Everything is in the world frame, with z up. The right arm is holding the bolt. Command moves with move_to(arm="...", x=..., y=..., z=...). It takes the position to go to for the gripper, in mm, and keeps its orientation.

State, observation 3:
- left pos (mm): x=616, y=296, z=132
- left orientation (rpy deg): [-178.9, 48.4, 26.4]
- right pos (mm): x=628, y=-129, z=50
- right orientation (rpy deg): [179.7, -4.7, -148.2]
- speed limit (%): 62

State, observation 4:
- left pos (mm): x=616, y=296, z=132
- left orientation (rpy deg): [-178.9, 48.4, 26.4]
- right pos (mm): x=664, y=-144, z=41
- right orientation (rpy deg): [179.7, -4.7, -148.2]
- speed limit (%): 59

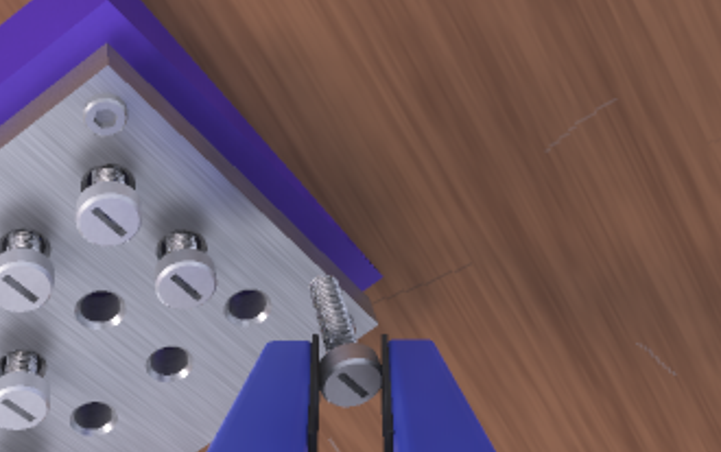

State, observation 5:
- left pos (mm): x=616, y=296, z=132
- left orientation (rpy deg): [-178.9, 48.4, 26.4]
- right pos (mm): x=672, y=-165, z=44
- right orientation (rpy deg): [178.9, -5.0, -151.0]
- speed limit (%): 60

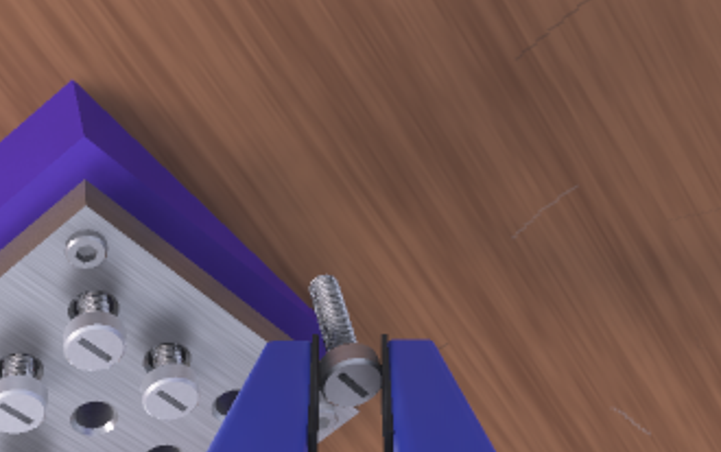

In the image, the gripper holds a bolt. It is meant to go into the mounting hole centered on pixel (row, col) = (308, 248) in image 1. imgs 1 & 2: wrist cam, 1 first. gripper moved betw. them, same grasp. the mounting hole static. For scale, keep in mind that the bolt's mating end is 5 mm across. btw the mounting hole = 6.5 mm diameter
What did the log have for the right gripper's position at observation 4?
x=664, y=-144, z=41
